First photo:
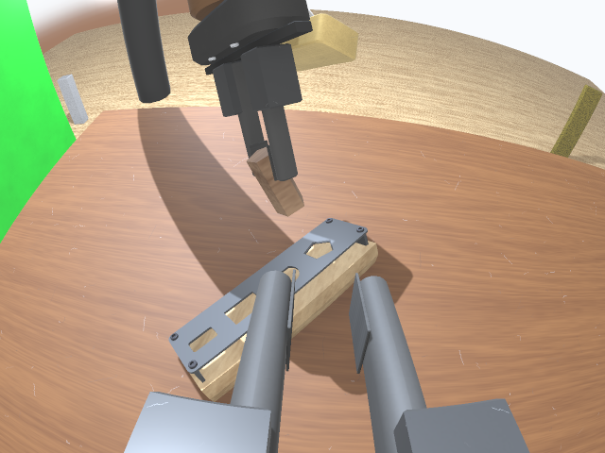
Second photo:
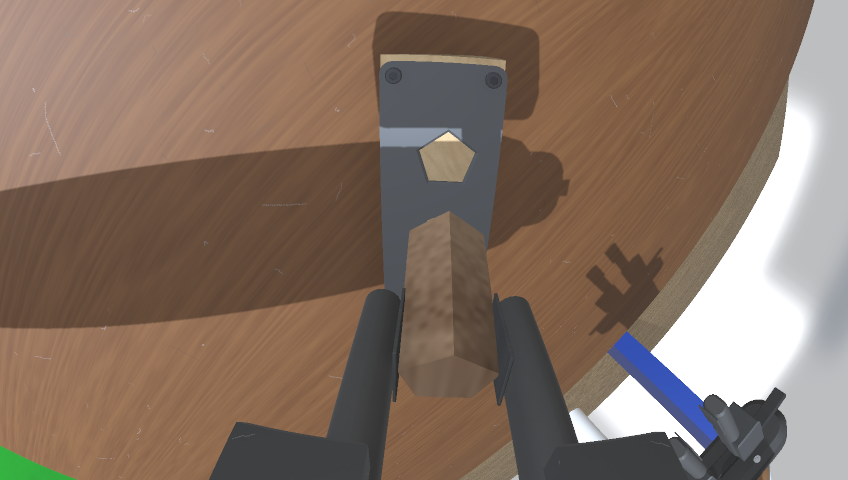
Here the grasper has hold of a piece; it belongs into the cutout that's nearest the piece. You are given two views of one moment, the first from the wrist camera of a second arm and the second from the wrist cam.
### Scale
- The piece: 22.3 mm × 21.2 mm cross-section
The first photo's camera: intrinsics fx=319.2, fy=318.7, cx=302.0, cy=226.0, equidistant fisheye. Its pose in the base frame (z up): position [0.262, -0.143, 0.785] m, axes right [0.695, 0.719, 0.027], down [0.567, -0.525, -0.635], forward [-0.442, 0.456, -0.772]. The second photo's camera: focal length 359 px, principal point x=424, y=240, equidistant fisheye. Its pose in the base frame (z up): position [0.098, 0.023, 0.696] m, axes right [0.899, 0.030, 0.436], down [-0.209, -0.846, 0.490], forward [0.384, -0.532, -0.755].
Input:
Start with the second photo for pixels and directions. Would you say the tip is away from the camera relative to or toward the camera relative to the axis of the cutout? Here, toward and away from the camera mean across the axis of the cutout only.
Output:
Away
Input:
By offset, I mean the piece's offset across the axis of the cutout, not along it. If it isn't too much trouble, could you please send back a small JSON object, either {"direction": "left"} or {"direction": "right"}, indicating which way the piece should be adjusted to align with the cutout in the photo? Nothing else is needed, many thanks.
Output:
{"direction": "right"}
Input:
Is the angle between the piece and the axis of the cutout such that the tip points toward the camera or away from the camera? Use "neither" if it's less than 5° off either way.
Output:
Toward
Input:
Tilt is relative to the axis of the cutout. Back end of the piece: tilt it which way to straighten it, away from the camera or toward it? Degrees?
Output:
Toward the camera, 9.6°
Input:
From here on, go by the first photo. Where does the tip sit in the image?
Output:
x=291, y=206
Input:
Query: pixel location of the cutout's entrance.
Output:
x=319, y=248
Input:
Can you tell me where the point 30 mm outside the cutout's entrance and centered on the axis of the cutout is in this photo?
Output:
x=308, y=217
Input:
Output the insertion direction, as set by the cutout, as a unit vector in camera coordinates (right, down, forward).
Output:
[0.30, 0.82, 0.48]
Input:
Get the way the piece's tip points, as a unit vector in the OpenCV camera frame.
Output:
[0.41, 0.72, 0.55]
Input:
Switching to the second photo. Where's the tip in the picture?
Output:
x=445, y=241
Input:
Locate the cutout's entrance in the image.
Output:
x=446, y=160
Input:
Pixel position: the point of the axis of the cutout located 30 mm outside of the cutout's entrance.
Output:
x=449, y=191
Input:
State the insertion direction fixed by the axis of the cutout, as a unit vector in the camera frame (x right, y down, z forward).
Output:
[0.03, -0.53, 0.85]
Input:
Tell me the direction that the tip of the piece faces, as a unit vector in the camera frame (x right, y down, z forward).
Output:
[0.03, -0.67, 0.75]
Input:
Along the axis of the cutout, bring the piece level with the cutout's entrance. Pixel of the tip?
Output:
x=443, y=183
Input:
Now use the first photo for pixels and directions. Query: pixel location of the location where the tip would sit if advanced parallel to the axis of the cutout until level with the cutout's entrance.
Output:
x=309, y=255
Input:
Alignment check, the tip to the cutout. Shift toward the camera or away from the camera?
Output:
Away
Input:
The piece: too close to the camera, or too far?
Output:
Too close
